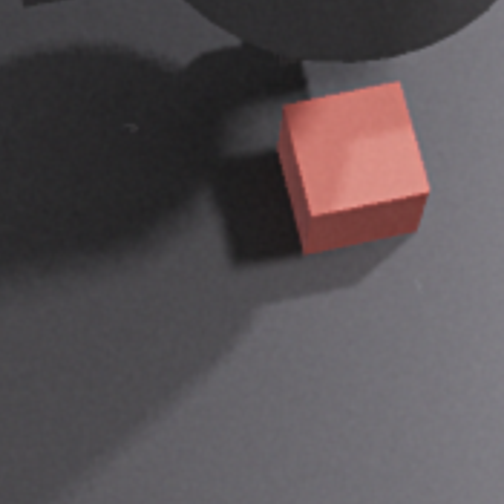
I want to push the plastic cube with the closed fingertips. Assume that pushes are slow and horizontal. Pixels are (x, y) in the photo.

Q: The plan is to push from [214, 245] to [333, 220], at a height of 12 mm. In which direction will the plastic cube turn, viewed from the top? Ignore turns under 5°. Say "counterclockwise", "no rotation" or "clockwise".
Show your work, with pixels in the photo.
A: In the photo, it goes mostly right.
The center of mass is at [351, 169].
The push's line passes below the center of mass.
Pushing right, below the center of mass, turns it counterclockwise.
Answer: counterclockwise
